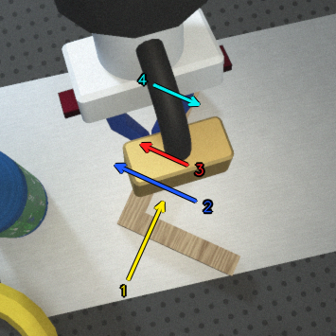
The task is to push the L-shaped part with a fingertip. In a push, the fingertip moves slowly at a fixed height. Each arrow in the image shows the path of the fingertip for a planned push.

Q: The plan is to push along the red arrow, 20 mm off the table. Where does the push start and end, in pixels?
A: From [187, 164] to [142, 144]

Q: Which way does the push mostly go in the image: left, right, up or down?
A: left

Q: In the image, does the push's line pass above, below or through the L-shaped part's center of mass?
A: Above it

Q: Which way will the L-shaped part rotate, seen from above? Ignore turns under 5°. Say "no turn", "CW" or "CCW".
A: CCW
